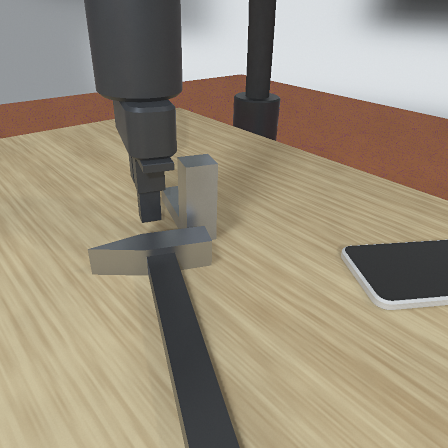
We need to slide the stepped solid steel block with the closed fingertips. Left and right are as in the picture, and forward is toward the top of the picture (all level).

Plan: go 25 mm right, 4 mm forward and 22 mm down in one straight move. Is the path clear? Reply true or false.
false
